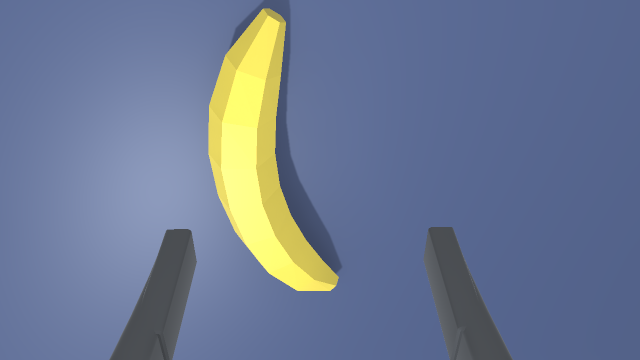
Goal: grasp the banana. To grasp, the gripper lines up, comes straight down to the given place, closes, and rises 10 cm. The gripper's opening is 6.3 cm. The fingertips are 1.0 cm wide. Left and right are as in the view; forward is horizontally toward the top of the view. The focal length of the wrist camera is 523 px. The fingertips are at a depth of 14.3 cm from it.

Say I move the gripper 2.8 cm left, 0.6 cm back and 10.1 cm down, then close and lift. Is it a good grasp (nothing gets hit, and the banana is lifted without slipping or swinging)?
Yes.

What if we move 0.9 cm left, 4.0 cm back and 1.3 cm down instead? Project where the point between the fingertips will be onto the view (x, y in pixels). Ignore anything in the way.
(284, 309)

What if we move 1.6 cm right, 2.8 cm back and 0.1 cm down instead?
(364, 311)
